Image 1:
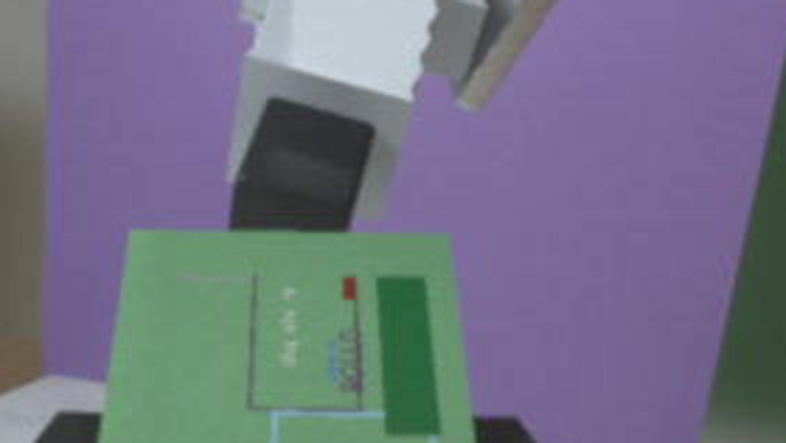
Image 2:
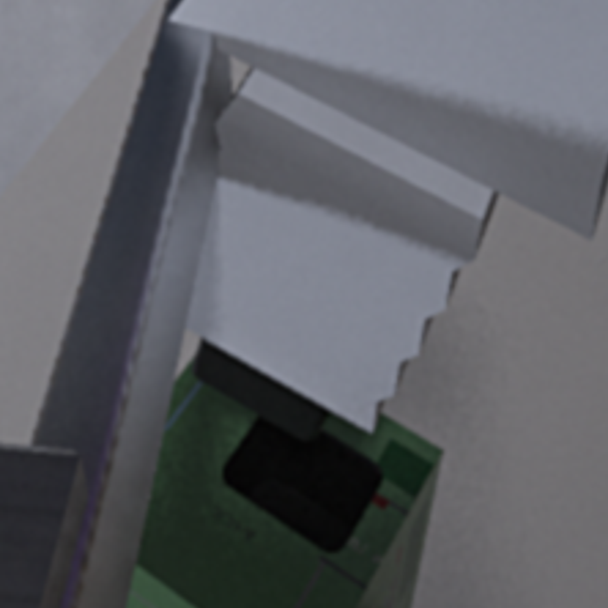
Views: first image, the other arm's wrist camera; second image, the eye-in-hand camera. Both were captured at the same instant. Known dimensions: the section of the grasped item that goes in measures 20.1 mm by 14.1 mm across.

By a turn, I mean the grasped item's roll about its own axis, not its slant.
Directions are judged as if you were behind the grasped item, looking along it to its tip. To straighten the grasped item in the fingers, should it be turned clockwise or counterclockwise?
Counterclockwise

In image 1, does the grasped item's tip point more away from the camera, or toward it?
Toward
